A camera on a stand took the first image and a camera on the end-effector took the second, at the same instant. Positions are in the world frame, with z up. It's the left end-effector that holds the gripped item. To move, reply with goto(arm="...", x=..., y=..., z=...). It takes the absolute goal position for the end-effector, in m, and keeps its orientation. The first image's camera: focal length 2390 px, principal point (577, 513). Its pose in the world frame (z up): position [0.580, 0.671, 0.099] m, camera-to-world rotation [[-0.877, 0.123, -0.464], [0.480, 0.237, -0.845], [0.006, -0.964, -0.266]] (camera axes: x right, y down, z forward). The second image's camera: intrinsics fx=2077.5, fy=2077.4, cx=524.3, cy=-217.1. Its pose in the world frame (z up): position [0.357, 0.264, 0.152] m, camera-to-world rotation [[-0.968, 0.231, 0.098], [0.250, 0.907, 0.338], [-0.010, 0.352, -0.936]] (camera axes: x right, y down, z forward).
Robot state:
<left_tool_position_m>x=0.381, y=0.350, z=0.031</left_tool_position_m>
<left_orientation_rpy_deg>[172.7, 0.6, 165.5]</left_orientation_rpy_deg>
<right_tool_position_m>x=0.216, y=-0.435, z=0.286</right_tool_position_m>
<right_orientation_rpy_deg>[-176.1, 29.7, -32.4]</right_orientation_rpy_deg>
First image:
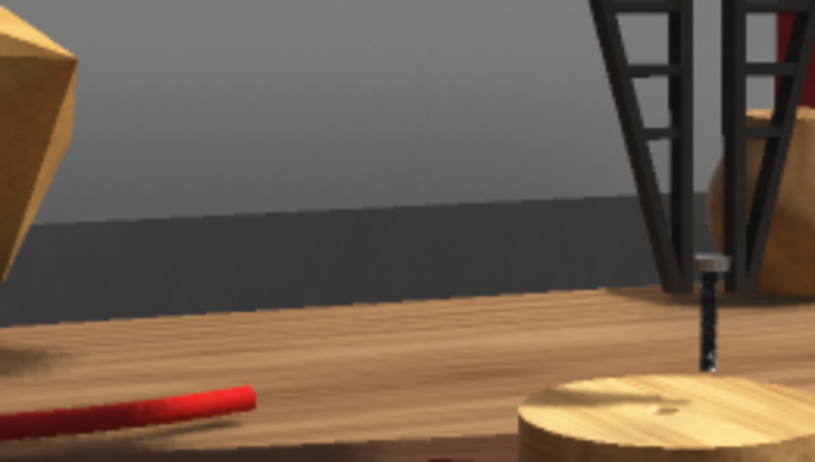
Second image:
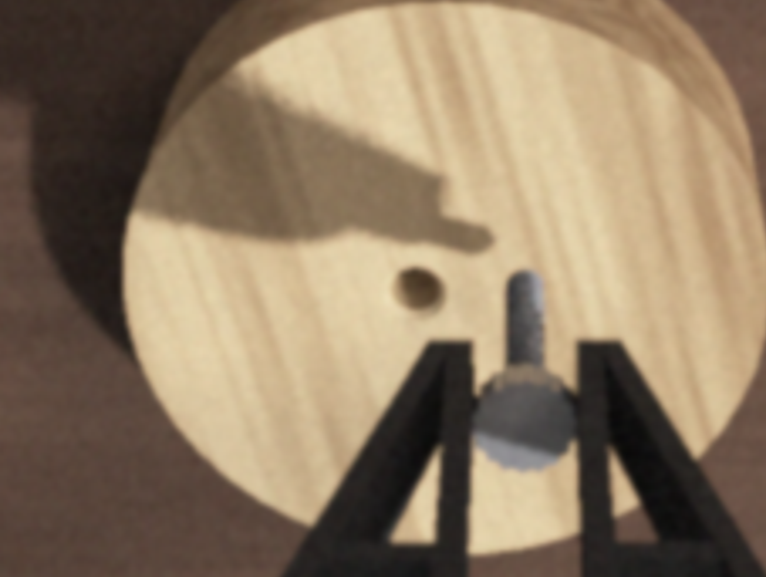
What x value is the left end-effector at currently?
0.381 m
